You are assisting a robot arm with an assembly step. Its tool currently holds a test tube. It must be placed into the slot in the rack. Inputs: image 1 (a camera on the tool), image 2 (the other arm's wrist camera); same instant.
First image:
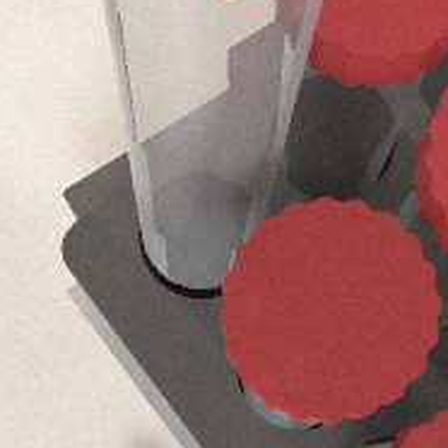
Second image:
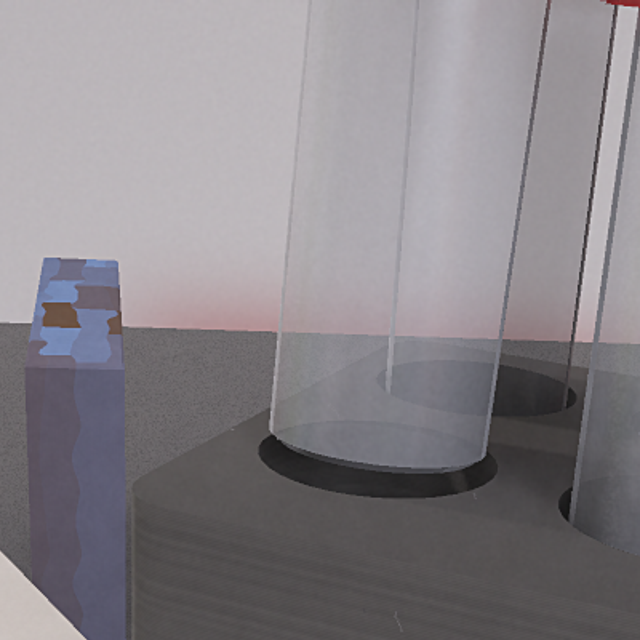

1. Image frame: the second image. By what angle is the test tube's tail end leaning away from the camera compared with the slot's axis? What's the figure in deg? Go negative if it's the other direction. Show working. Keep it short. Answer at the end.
Tip at (377, 446)
30 mm back along its center line: (408, 180)
If it were straight, that would be at (396, 181)
The difference has a component of 3.1 px away from the camera
At about 1.26 px/mm, that's 3.1 / 1.26 = 2.5 mm
Its tail end leans asin(2.5 / 30) = 5° that way, so its tip points toward the camera
So: 5
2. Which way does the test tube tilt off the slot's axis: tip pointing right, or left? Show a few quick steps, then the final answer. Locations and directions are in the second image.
Tip at (377, 446)
30 mm back along its center line: (408, 180)
If it were straight, that would be at (396, 181)
The difference has a component of 11.6 px right
At about 9.19 px/mm, that's 11.6 / 9.19 = 1.3 mm
Its tail end leans asin(1.3 / 30) = 2° that way, so its tip points left
So: Left
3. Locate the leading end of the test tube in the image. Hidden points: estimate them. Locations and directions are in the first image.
(200, 233)
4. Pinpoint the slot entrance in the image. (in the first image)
(201, 235)
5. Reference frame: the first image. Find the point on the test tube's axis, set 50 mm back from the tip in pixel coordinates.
(206, 111)
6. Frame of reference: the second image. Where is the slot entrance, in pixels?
(378, 456)
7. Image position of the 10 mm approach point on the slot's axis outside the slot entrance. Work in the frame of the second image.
(384, 373)
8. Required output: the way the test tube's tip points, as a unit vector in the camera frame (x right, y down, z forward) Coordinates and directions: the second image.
[-0.12, 0.93, 0.34]
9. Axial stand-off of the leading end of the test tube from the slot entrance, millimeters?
1.2 mm
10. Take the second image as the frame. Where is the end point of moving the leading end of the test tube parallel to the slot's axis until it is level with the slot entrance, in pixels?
(376, 456)
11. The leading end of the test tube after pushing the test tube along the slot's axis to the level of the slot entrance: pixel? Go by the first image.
(200, 235)
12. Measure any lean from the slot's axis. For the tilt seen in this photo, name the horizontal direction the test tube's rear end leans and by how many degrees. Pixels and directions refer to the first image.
Right, 5°
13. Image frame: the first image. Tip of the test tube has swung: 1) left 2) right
1
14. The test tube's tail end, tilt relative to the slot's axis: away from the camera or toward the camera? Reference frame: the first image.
Away
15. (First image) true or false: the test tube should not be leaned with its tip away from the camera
false
